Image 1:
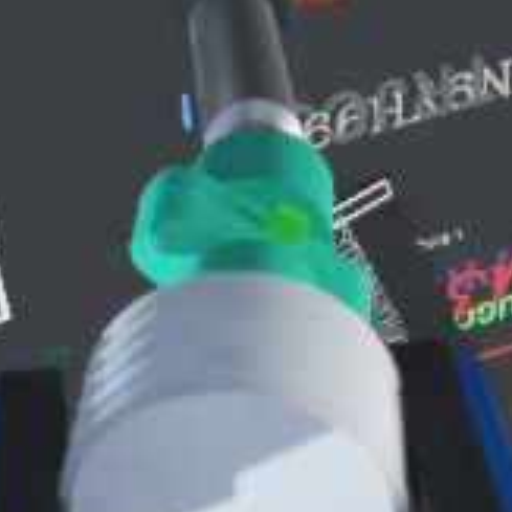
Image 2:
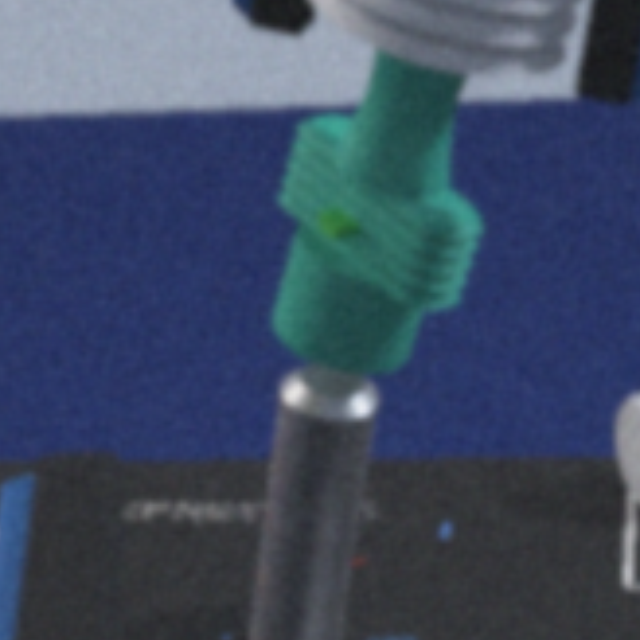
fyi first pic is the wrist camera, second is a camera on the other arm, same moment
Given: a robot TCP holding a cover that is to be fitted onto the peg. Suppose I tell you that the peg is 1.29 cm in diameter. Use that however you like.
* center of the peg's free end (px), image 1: (255, 151)
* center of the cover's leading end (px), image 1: (260, 191)
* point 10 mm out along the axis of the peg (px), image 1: (261, 186)
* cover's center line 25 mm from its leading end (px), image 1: (251, 294)
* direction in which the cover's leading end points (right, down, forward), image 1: [0.07, -0.53, 0.85]
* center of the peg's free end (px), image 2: (331, 380)
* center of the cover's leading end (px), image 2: (341, 335)
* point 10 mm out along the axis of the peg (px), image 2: (341, 315)
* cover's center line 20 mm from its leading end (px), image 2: (379, 206)
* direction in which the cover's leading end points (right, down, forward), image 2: [-0.26, 0.82, 0.51]
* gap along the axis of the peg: 5.1 mm
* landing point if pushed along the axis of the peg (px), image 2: (336, 368)
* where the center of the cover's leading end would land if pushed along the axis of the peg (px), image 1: (257, 173)
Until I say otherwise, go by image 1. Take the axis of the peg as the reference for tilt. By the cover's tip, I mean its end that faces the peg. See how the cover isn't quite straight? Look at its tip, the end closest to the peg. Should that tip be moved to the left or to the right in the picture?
Left
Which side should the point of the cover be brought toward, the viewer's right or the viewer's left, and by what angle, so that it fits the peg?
The viewer's left, 7.2°
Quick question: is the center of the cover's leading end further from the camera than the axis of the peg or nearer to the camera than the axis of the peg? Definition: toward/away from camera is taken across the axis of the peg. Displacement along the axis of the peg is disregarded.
further
